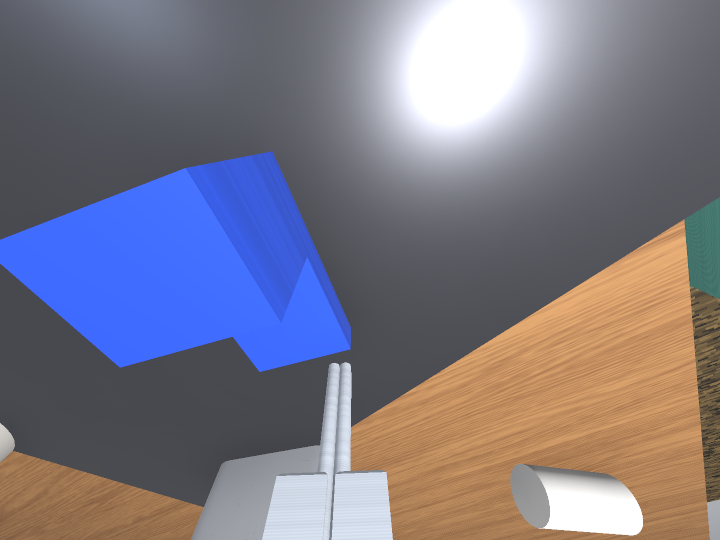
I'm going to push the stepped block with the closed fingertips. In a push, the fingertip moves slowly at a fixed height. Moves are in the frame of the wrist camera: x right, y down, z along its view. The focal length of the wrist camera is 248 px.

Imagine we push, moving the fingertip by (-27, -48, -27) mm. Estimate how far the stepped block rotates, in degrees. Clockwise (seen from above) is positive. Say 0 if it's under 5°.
-12

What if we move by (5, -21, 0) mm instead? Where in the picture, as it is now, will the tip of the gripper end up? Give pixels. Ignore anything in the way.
(351, 322)
